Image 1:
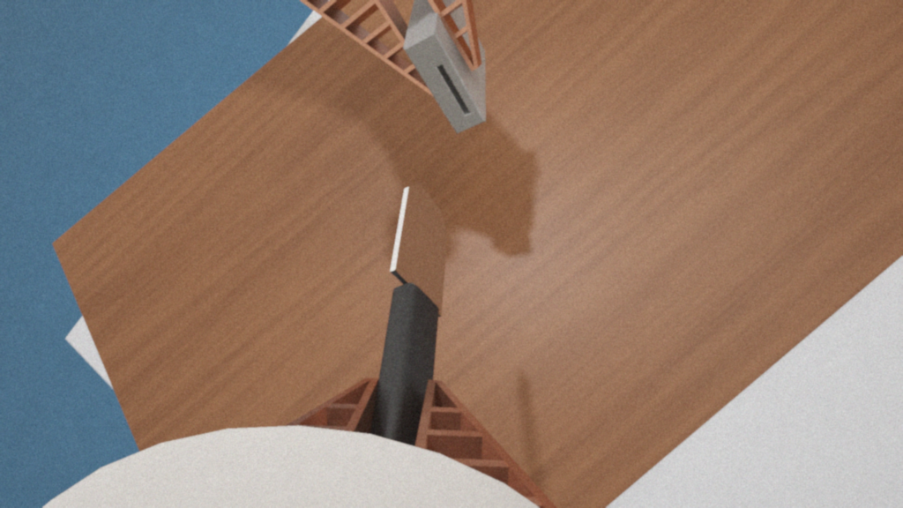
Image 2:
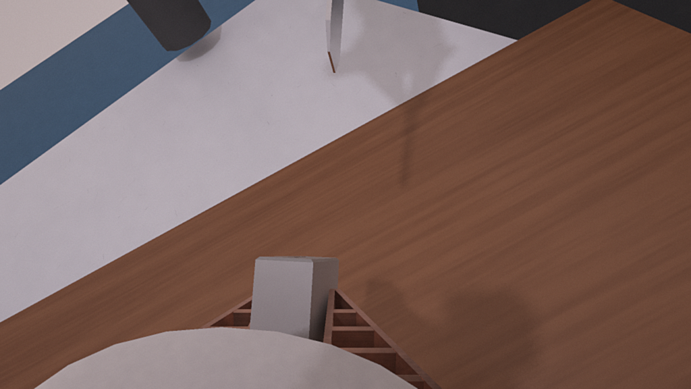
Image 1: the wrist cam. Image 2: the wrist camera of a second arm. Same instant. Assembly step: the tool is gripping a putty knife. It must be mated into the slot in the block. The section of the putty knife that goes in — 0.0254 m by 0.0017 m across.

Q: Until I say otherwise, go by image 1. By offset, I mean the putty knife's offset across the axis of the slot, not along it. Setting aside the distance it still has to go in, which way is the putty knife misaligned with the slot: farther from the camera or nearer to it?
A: Farther

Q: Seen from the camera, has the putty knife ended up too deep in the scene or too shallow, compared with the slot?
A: Too deep

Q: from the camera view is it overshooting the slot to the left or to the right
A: to the left

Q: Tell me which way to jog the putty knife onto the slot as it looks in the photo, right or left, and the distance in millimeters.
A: Right, 6.0 millimeters

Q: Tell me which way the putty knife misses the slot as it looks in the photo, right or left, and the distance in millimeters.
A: Left, 6.0 millimeters

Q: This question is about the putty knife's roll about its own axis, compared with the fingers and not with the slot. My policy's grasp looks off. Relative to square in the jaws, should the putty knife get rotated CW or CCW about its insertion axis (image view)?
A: CW
